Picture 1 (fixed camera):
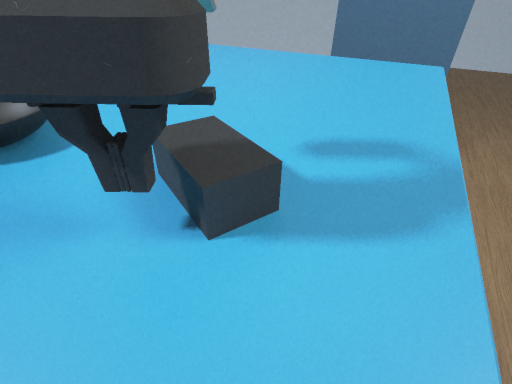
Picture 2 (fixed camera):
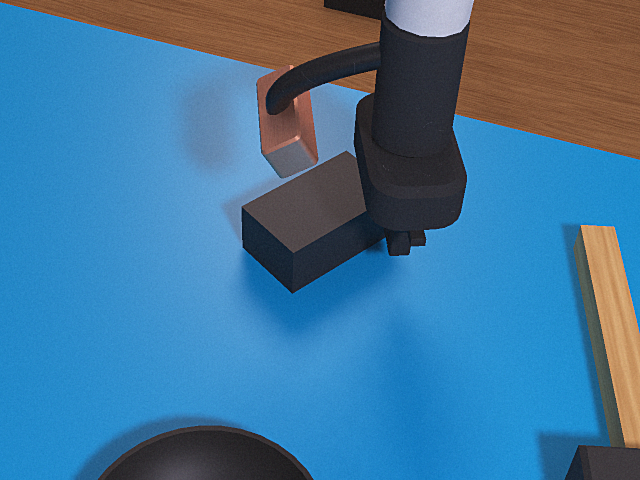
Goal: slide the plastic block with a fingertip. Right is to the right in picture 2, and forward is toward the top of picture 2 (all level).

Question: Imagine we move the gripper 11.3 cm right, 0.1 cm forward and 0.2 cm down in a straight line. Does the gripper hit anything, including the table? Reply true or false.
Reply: false
